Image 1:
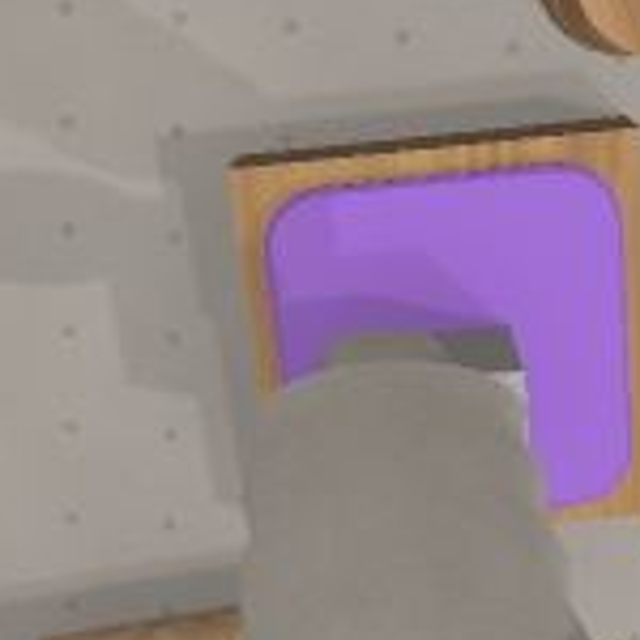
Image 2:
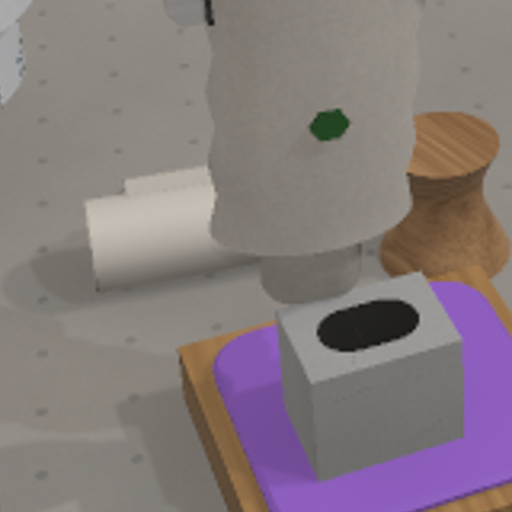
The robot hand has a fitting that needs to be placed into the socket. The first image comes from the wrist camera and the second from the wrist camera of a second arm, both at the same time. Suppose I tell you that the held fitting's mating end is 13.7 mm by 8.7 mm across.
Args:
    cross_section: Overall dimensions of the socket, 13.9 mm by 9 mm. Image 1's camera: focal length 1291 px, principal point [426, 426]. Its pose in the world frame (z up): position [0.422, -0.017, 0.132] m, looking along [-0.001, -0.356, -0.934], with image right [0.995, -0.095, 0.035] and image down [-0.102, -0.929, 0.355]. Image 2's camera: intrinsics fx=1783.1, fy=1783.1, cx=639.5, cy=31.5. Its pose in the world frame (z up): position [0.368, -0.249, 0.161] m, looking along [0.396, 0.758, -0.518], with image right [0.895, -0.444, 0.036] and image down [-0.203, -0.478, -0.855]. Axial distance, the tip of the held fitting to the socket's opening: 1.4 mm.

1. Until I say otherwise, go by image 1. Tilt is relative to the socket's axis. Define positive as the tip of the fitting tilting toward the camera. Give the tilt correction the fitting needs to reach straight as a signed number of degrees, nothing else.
-9.7

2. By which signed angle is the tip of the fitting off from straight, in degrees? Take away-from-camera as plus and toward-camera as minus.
-9.7°

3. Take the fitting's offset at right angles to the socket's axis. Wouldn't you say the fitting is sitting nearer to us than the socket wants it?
Yes

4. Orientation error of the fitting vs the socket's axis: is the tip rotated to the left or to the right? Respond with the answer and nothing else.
Left

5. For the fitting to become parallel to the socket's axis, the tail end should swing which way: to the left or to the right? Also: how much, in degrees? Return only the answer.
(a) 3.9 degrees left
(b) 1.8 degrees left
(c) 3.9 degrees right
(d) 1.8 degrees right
b

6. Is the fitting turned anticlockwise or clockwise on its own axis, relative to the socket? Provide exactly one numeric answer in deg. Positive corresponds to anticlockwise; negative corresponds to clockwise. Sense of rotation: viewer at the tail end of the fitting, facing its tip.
-3.9
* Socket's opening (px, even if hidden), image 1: [434, 449]
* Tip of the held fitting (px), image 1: [382, 364]
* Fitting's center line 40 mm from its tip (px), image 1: [406, 600]
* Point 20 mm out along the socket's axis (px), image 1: [443, 527]
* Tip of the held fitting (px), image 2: [310, 278]
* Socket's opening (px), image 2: [368, 324]
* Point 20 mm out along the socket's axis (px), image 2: [361, 205]
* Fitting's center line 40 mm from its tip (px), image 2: [316, 59]
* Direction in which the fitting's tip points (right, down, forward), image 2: [-0.13, 0.77, 0.63]
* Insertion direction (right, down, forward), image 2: [-0.04, 0.85, 0.52]
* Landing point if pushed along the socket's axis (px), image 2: [311, 286]
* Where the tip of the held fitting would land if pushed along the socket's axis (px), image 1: [382, 360]

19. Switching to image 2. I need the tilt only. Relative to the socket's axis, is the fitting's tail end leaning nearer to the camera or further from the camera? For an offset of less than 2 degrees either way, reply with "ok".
Nearer

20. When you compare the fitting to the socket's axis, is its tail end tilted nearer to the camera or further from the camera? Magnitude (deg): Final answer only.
Nearer, 9.1 degrees
